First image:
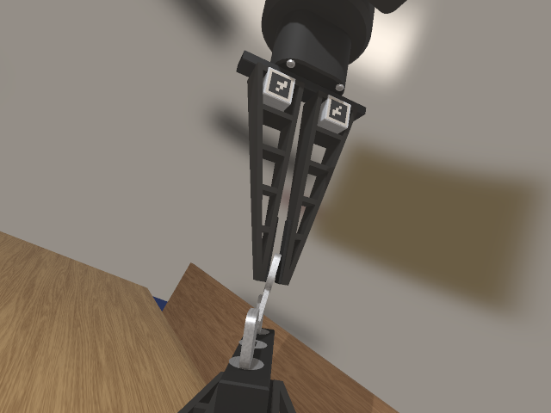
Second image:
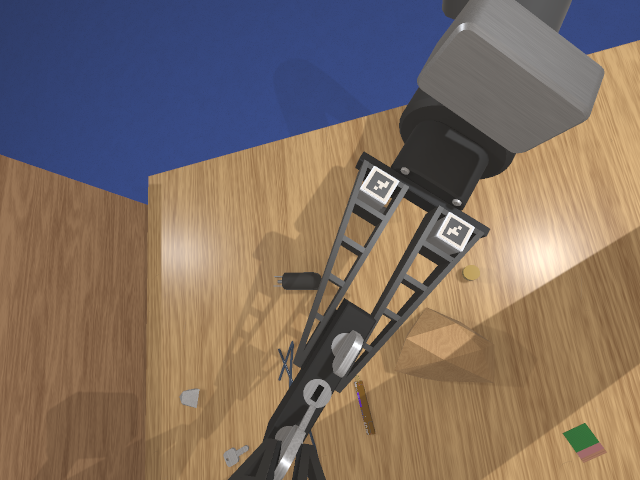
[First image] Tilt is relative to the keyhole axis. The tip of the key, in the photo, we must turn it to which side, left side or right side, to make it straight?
right
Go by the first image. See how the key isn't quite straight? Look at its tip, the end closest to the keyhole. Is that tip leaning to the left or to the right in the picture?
Left
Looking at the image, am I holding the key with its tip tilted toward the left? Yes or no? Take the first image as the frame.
Yes
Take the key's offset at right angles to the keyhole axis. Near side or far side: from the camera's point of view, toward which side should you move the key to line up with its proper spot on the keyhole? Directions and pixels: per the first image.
Near side
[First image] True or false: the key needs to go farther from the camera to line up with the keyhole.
False
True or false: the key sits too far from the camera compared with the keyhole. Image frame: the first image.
True
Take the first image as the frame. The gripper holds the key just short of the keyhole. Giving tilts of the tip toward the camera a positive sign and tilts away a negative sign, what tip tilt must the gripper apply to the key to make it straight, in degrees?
-22°
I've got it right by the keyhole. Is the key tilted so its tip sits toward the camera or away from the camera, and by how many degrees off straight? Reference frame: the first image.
Tip toward the camera, 22°
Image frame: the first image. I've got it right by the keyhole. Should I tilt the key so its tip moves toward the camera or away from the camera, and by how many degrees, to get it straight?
Tip away from the camera, 22°
